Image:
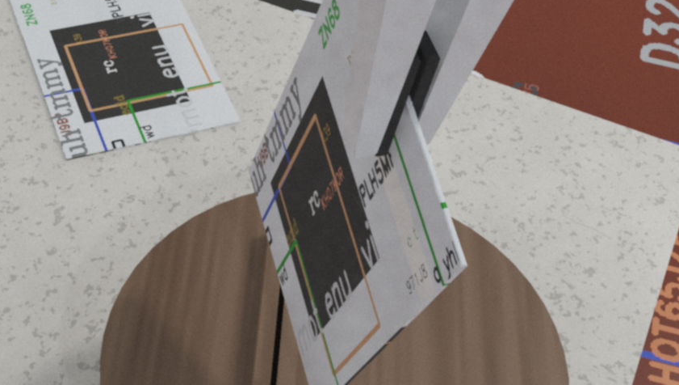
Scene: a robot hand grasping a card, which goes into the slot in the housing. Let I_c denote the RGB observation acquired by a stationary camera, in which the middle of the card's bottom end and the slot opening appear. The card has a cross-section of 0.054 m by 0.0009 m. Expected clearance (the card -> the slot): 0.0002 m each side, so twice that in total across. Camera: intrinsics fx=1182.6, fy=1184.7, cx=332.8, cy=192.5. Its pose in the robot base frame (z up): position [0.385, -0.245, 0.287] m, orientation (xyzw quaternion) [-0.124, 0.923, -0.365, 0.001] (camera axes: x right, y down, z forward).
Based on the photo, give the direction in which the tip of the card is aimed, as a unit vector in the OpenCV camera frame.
[-0.24, 0.40, 0.89]

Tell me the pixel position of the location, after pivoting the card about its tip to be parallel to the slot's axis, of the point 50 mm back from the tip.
(299, 113)

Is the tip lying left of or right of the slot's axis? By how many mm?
Right, 0.1 mm

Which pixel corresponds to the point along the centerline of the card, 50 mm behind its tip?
(343, 191)

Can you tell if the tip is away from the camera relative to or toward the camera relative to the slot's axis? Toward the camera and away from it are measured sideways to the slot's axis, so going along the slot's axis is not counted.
Away

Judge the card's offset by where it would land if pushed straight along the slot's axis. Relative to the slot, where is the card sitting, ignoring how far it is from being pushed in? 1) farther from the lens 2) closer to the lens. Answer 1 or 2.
1

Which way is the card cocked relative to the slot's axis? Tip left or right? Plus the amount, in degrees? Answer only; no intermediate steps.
Left, 10°

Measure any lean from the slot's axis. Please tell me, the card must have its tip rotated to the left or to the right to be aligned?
To the right.

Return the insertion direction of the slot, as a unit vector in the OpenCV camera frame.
[-0.09, 0.67, 0.73]

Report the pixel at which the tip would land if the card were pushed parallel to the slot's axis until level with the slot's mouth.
(279, 325)

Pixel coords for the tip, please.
(283, 287)

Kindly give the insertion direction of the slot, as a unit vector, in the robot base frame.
[0.00, 0.00, -1.00]

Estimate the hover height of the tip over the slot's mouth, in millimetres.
13.5 mm

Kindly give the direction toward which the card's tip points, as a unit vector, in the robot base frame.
[0.23, -0.26, -0.94]

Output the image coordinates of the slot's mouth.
(278, 330)

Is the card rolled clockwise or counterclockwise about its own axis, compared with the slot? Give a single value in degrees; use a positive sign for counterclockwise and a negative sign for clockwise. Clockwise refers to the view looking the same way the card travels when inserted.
22

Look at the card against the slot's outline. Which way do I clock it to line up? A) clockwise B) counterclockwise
A

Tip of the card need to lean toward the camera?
Yes

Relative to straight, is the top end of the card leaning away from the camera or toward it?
It leans 18 degrees toward the camera.
